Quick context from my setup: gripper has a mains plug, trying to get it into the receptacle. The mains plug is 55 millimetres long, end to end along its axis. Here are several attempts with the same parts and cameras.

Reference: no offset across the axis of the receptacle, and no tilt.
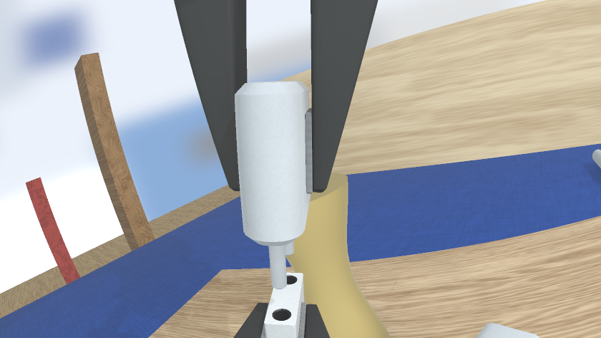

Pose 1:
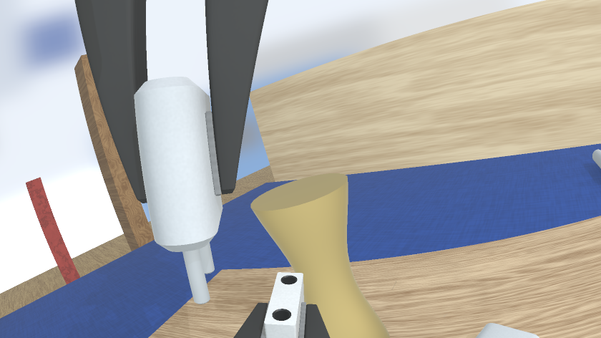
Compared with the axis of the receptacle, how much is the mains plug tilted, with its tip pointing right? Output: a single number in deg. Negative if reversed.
3
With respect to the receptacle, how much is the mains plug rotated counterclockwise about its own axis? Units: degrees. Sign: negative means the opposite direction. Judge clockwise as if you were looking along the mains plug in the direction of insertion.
16
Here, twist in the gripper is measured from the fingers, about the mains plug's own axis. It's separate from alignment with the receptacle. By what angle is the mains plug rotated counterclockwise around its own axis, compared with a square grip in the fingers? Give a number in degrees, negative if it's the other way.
0
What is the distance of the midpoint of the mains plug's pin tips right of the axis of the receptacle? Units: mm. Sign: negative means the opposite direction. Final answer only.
-23.8
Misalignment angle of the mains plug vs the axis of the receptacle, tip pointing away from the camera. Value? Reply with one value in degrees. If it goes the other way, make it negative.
-8
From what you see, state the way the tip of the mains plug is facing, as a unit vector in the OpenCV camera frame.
[0.09, 0.99, 0.11]

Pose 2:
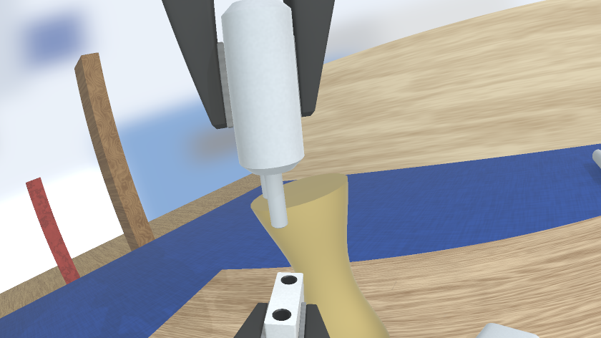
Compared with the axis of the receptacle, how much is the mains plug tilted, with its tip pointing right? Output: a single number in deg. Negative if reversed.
5
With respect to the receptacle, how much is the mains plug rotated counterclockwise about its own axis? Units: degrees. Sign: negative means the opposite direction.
17
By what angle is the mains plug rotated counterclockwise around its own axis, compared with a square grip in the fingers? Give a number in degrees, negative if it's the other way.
0
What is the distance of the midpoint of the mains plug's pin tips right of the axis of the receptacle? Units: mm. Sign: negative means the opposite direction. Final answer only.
-1.8
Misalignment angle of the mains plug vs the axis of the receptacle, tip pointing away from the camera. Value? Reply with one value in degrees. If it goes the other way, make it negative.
4
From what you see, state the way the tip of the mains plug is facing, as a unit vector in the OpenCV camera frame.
[0.08, 0.95, 0.31]

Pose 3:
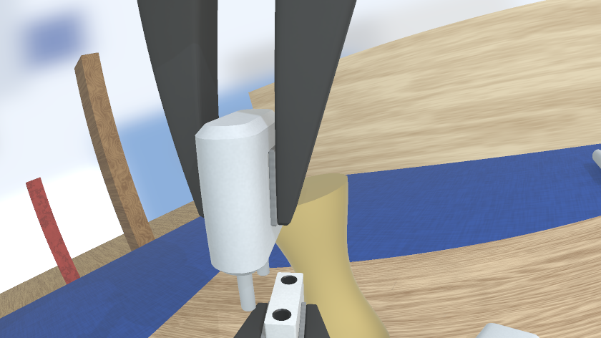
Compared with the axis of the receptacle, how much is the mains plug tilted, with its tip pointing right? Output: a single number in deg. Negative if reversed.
0
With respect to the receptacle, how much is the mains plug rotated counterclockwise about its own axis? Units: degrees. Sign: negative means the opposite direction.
-3
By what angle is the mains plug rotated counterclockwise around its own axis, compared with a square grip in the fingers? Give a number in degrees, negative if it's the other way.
0
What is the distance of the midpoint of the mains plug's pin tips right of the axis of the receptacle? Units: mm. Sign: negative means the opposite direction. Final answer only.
-9.1
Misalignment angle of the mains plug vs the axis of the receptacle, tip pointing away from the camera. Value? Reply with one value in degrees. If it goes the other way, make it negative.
1
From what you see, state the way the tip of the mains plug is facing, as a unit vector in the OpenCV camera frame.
[0.01, 0.97, 0.26]

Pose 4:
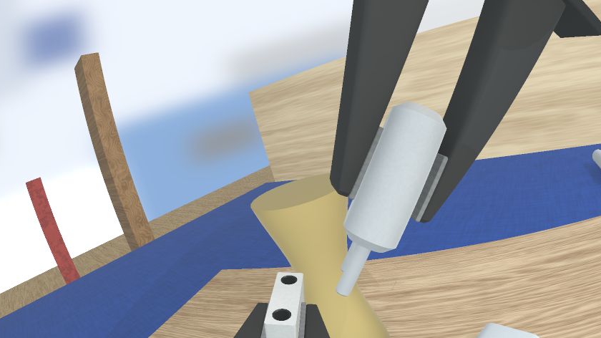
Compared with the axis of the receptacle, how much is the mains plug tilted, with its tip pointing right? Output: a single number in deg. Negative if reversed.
-23
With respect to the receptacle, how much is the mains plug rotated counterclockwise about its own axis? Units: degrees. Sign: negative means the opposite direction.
-8
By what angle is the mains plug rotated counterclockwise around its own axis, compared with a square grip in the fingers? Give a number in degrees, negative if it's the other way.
-21
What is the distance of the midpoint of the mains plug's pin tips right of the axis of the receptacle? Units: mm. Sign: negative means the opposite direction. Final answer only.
18.5
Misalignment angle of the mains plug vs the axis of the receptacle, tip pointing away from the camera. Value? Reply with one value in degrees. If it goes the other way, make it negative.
-10
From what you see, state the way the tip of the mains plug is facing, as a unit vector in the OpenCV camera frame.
[-0.38, 0.92, 0.06]

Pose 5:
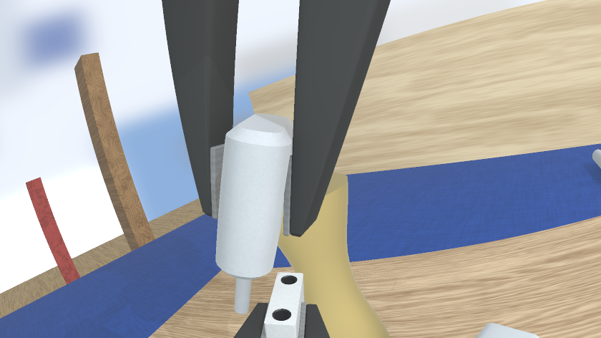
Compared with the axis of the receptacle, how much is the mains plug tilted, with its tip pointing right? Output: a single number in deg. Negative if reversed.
-10
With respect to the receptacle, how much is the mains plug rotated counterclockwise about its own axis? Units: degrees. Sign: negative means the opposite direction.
3
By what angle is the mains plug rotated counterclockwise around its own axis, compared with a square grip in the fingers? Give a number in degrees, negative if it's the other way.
20
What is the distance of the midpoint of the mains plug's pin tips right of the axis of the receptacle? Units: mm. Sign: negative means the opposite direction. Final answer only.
-12.4
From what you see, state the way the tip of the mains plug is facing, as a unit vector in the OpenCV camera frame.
[-0.17, 0.96, 0.23]

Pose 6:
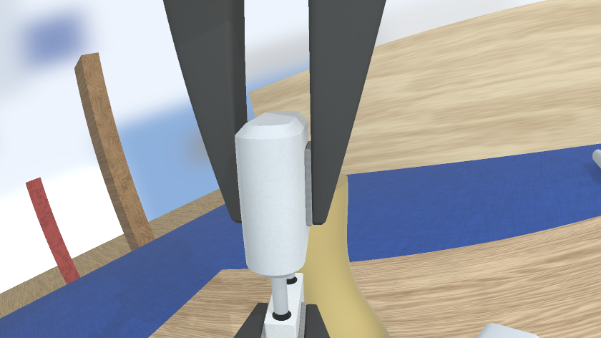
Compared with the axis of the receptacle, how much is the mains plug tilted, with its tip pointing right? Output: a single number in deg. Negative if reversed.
0
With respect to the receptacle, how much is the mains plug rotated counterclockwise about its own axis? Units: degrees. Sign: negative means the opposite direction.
0
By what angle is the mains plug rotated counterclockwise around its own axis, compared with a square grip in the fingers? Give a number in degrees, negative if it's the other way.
0
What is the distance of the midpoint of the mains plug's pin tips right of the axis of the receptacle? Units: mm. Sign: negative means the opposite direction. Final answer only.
0.0
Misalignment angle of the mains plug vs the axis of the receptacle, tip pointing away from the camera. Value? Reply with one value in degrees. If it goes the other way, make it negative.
0
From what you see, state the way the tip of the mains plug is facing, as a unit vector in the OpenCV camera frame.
[0.02, 0.97, 0.23]

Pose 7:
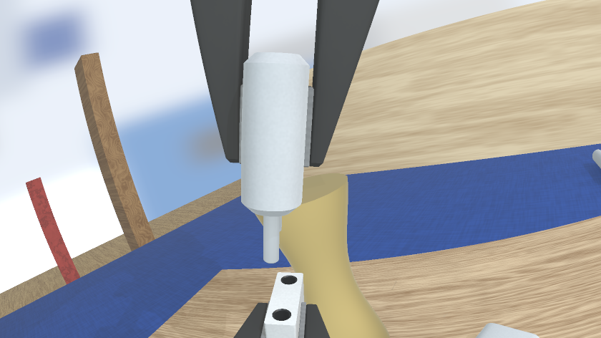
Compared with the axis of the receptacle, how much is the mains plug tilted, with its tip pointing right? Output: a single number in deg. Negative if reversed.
-4
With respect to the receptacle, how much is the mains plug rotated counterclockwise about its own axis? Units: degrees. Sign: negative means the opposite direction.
6
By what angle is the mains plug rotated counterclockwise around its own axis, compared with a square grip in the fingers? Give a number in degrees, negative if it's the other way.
0
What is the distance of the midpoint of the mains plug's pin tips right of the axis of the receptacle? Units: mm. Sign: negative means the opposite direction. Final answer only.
-2.8
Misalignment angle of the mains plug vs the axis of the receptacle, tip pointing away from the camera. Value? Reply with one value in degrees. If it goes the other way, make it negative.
1
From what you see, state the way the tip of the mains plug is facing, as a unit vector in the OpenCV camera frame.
[-0.06, 0.97, 0.24]
